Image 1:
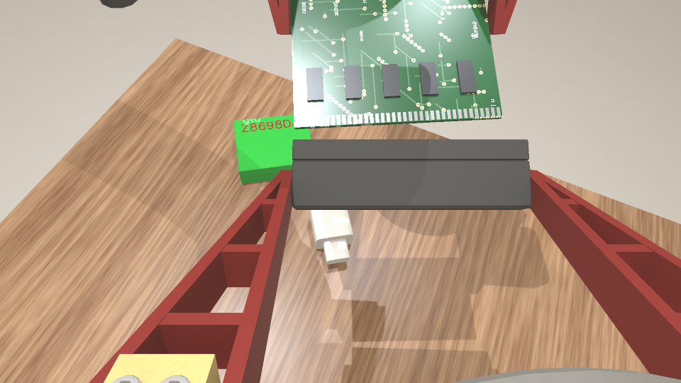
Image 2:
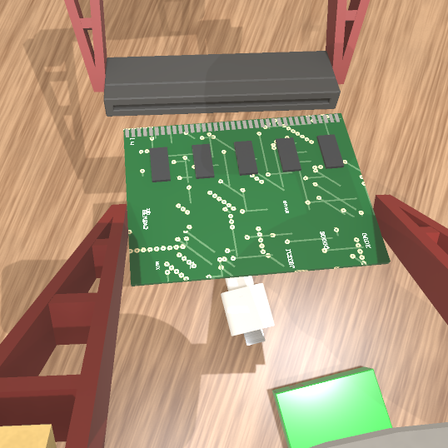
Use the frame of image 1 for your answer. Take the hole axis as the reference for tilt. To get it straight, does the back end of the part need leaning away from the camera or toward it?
Toward the camera
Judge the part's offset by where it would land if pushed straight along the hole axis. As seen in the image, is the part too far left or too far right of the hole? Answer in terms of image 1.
Too far left
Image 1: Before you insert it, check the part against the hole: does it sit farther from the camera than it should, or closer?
Farther
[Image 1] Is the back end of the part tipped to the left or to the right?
left
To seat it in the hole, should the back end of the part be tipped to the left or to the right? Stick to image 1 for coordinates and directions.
right
